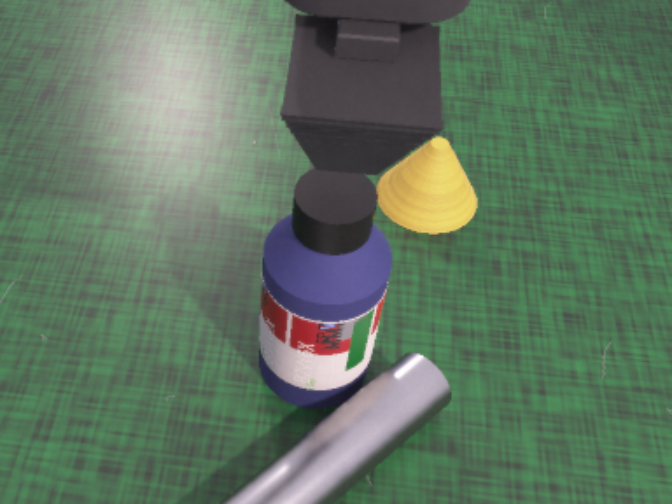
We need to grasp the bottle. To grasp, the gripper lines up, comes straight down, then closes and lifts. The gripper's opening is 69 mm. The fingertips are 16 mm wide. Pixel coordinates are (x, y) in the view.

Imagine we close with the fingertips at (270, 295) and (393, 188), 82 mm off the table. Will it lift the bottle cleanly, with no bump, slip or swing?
Yes.
